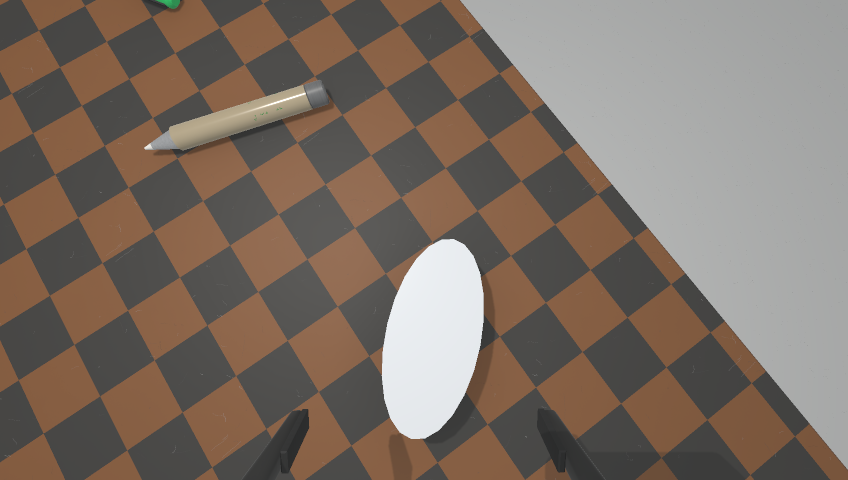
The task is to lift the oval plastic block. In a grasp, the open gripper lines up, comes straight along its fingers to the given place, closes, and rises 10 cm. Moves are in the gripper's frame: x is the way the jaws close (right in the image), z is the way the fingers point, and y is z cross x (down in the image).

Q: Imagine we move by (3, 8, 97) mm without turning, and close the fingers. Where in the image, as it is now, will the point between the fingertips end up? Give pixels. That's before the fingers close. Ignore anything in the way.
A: (427, 335)

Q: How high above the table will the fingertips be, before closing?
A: 17 mm

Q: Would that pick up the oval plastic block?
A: Yes
